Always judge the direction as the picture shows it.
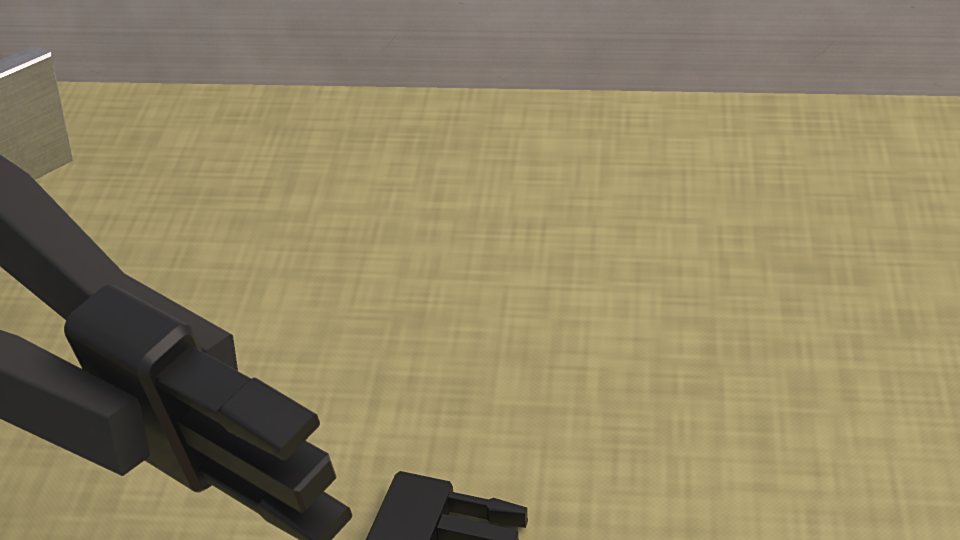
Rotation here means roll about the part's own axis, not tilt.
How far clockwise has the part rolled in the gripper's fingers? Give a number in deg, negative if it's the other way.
-13
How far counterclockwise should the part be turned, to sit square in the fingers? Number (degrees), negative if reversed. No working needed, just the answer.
-13
